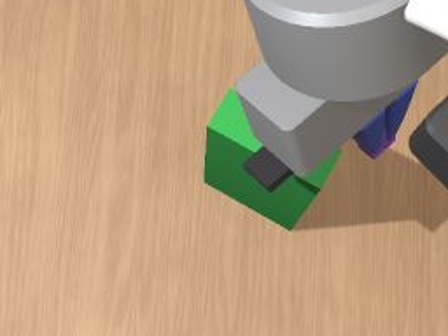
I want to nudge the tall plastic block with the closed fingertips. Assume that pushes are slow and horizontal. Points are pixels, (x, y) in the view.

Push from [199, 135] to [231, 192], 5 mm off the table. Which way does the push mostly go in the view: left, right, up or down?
down

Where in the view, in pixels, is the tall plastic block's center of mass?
[263, 168]

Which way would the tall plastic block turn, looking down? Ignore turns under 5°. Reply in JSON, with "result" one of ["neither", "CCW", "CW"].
{"result": "CCW"}
